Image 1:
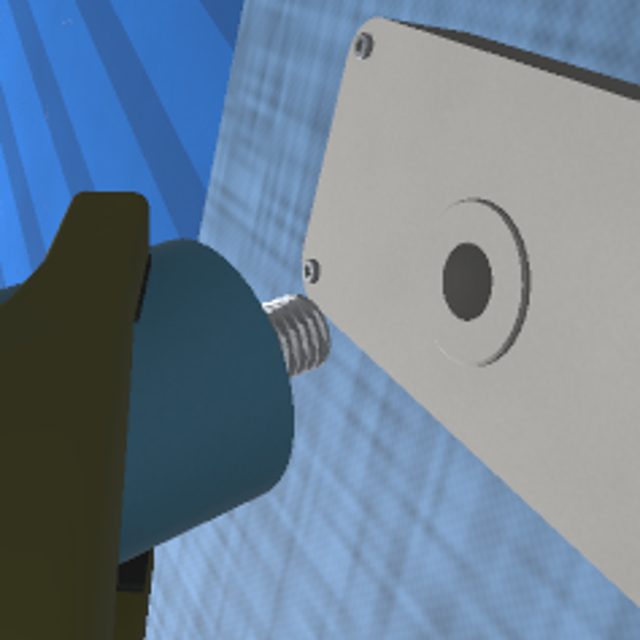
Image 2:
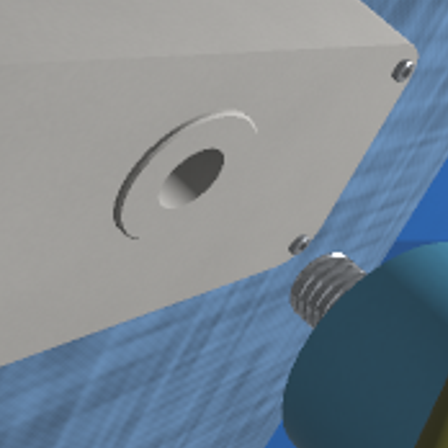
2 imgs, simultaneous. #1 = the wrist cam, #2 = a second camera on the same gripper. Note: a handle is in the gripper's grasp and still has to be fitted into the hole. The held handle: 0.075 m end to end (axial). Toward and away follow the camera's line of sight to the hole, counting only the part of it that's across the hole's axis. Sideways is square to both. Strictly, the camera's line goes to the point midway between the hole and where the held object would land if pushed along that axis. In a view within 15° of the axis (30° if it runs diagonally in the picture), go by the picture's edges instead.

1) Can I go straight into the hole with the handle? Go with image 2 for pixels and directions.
Not yet. Swing the handle's rear end 19° away from the camera, pivoting on its tip. Shift the handle 1.6 mm down in the image and 7.2 mm away from the camera. Then slide it straight in.
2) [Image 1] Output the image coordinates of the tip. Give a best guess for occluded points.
[306, 330]
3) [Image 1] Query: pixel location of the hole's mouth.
[466, 281]
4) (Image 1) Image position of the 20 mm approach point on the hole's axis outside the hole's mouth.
[346, 276]
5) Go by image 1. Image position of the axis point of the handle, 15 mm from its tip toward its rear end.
[211, 365]
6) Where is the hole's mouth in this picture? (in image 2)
[192, 178]
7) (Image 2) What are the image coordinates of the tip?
[320, 282]
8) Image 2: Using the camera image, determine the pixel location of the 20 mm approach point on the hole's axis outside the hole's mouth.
[288, 268]
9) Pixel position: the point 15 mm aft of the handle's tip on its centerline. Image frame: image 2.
[391, 348]
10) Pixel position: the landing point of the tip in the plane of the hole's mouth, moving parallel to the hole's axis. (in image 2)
[182, 153]
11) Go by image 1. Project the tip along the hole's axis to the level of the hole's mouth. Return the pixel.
[476, 332]
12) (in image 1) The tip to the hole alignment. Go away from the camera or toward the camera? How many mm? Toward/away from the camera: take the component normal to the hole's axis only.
Away, 2.2 mm
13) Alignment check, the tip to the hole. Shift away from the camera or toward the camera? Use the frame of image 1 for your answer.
Away
